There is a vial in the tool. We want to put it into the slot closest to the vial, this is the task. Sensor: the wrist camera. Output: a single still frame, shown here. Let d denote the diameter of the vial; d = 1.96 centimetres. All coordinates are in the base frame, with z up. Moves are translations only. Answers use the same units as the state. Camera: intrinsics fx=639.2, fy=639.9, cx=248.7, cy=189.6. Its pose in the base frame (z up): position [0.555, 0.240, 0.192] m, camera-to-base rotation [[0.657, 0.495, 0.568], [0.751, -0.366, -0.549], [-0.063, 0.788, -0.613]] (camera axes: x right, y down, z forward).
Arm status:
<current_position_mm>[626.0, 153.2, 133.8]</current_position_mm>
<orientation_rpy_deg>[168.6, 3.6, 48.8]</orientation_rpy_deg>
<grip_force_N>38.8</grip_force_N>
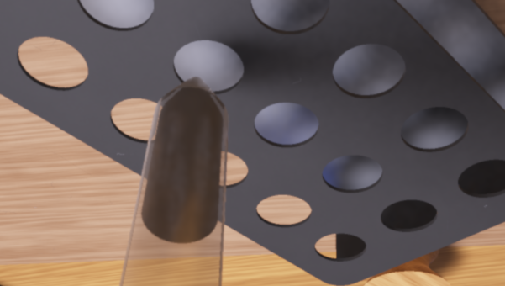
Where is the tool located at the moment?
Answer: [626.0, 153.2, 133.8]
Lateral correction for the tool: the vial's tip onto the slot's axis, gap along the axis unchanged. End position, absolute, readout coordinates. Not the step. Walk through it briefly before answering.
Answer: Now at [626.0, 153.2, 133.8]
Move by [4.5, -0.9, 0.0]
x: 626.0 + 4.5 = 630.5
y: 153.2 - 0.9 = 152.3
z: 133.8 + 0.0 = 133.8
=> [630.5, 152.3, 133.8]
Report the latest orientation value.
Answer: [168.6, 3.6, 48.8]
